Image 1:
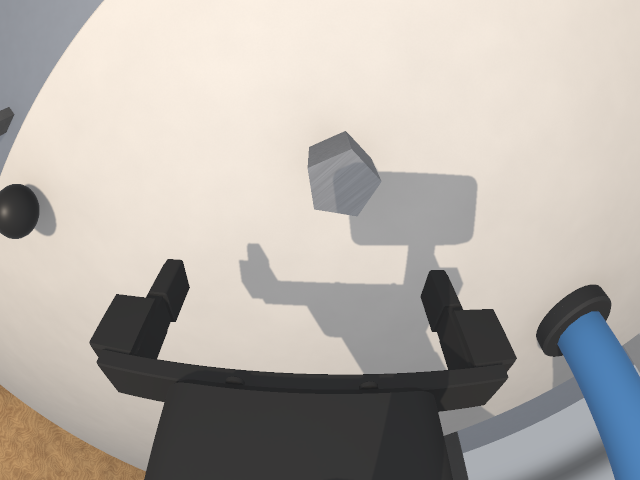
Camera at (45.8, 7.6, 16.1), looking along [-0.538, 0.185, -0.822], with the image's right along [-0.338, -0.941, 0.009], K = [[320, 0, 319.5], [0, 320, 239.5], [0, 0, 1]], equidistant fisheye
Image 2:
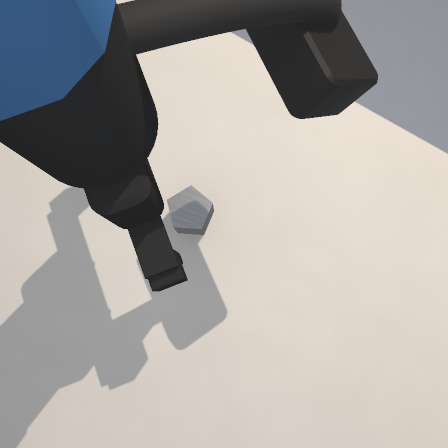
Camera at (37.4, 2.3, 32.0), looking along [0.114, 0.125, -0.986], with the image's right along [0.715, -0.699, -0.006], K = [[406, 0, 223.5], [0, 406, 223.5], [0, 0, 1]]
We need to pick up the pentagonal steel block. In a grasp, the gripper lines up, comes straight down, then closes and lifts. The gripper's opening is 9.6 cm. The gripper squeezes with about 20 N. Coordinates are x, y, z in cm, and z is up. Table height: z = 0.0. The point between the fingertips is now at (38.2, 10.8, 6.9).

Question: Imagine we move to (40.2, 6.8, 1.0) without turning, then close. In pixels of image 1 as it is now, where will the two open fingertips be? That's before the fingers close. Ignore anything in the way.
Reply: (273, 145) and (457, 160)

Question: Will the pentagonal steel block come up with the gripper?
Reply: Yes

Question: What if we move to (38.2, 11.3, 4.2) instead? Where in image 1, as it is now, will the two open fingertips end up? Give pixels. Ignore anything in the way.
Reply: (197, 238) and (400, 246)

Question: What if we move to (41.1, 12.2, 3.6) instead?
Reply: (157, 189) and (364, 195)
